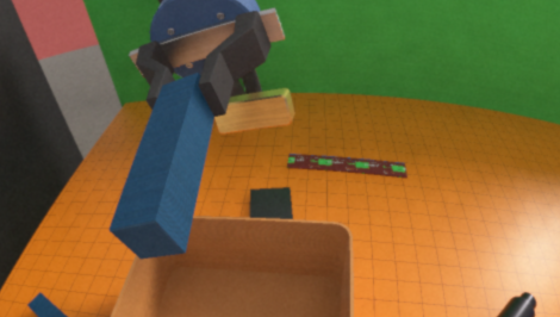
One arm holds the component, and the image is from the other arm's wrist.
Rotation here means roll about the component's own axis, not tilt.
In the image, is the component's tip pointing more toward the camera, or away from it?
Toward
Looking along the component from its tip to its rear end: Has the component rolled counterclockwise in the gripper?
Yes
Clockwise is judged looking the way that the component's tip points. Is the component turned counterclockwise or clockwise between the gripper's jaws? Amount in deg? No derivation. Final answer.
Clockwise, 4°
